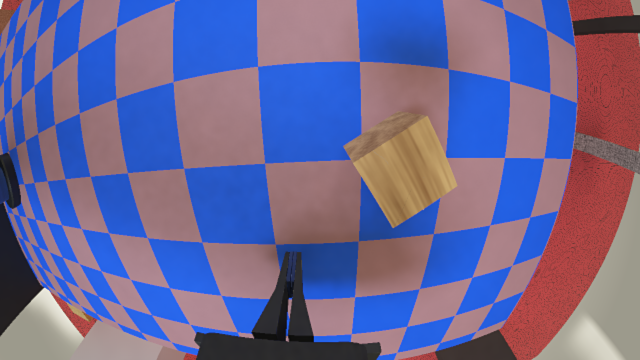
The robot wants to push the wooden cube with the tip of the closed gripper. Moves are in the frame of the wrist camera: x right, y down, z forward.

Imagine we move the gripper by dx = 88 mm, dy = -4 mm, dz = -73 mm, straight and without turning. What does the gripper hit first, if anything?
Nothing

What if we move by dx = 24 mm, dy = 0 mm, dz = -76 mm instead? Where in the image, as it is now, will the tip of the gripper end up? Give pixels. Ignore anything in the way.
(338, 329)

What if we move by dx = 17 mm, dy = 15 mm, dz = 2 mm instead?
(320, 280)
